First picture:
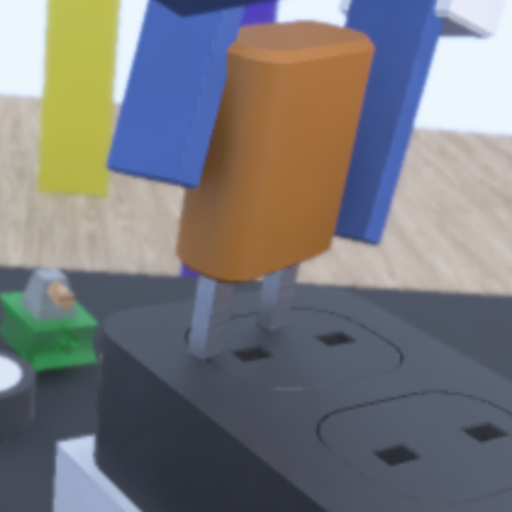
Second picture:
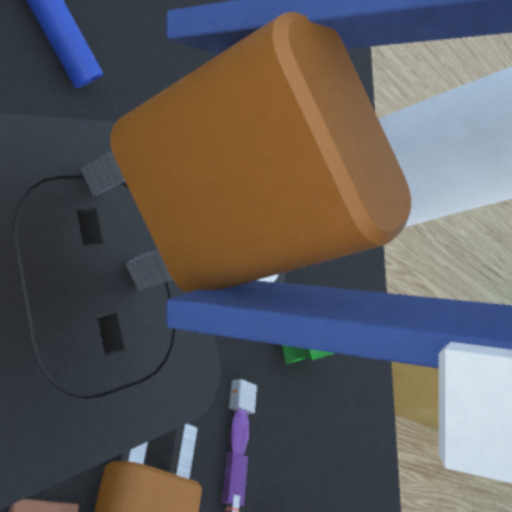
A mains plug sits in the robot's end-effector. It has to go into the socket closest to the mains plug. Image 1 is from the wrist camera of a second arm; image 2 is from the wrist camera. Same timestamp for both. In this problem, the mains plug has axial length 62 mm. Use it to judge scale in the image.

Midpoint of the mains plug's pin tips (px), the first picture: [239, 339]
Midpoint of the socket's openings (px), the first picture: [294, 345]
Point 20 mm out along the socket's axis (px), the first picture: [308, 255]
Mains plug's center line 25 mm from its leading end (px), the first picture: [259, 227]
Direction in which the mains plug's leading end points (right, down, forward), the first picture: [-0.14, 0.85, 0.51]
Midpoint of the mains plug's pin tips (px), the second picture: [115, 226]
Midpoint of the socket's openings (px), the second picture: [101, 278]
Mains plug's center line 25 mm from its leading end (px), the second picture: [190, 193]
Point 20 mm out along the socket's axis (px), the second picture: [167, 256]
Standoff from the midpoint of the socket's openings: 0.5 mm
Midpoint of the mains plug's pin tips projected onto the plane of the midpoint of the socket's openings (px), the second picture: [113, 227]
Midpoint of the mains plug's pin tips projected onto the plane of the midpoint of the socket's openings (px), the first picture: [238, 341]

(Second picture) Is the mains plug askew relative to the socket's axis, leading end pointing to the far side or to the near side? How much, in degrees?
4° to the far side

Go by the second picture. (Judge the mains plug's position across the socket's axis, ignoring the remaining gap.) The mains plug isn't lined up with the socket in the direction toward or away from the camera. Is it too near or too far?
Too far

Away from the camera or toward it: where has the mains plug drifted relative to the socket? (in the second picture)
Away from it

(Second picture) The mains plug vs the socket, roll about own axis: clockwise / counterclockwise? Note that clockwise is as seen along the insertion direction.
Counterclockwise

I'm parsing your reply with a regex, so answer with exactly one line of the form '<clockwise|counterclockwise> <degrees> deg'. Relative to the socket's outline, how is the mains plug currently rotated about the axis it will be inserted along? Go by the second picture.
counterclockwise 16 deg

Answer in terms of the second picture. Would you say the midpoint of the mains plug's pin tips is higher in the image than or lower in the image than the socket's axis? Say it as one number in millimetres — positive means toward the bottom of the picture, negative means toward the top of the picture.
-9.0

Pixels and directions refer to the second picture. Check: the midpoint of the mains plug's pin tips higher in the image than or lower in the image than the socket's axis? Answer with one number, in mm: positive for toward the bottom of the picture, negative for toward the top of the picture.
-9.0

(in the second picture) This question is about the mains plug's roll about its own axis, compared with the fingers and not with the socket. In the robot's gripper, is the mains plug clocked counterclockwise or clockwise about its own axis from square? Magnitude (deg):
18° counterclockwise
